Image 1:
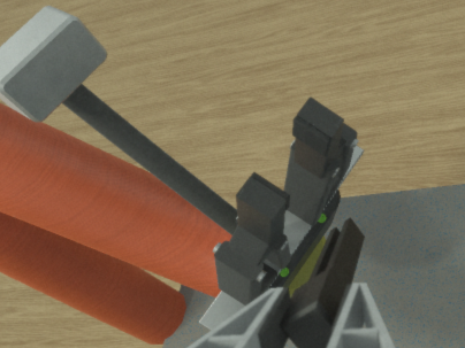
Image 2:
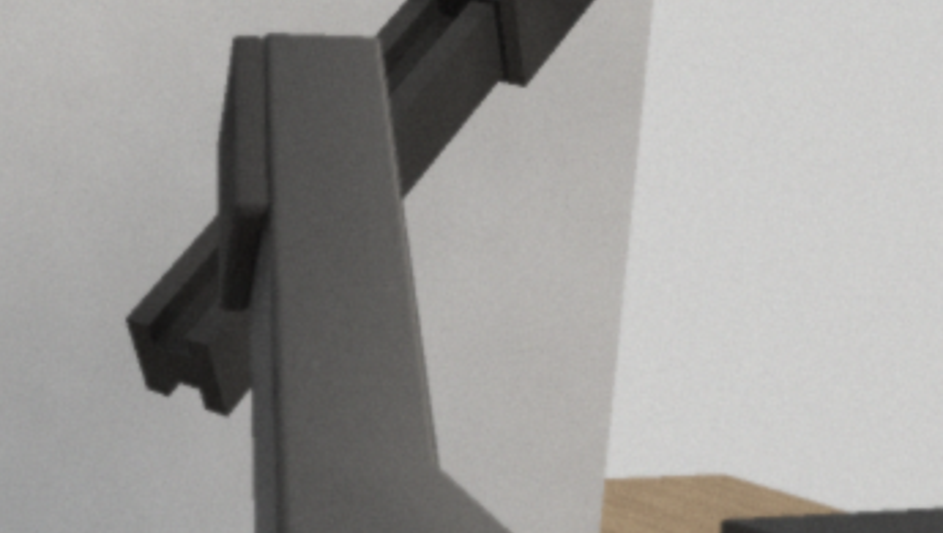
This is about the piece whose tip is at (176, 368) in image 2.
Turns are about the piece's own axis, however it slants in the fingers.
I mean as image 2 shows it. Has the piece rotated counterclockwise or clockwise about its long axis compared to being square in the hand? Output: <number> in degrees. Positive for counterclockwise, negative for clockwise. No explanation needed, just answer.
-29

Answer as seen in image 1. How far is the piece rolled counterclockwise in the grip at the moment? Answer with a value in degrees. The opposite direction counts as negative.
29

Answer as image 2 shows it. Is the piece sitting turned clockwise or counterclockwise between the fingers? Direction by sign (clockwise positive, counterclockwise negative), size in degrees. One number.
29

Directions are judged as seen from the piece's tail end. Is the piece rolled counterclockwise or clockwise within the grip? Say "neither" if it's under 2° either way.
counterclockwise
